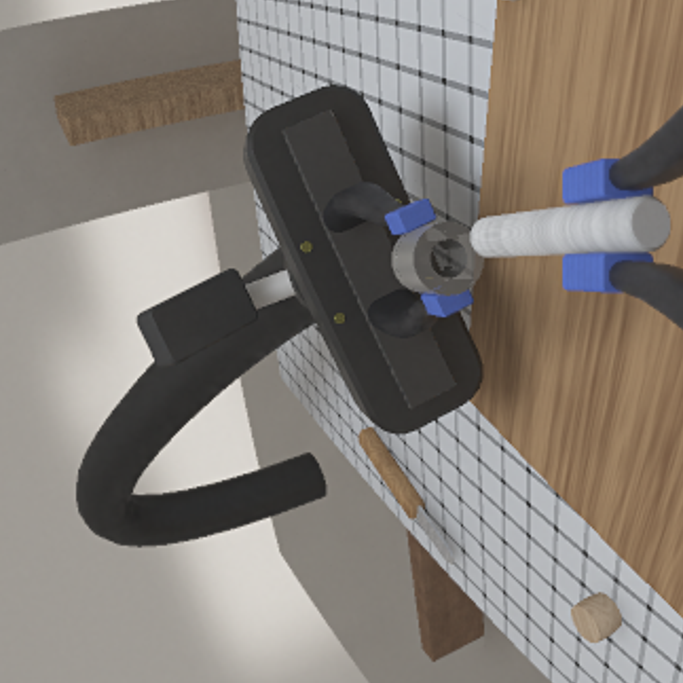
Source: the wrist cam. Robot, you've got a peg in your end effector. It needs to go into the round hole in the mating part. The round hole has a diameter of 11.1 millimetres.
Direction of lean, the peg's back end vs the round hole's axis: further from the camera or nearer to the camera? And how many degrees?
Further, 5°

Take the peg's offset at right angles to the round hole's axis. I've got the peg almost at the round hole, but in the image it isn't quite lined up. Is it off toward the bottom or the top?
top

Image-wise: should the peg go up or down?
Down

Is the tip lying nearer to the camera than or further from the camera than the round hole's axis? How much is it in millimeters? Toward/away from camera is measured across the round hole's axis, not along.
Further, 2.0 mm
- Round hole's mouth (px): (449, 258)
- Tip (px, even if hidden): (487, 237)
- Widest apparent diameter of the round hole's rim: 39 px
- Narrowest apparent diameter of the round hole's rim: 37 px
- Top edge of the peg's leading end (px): (486, 220)
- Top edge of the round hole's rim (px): (447, 239)
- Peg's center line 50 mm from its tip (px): (592, 228)
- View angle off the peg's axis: 25°
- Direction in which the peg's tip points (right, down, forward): [-0.48, -0.01, 0.88]
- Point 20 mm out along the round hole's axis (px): (470, 257)
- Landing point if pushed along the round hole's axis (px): (454, 240)
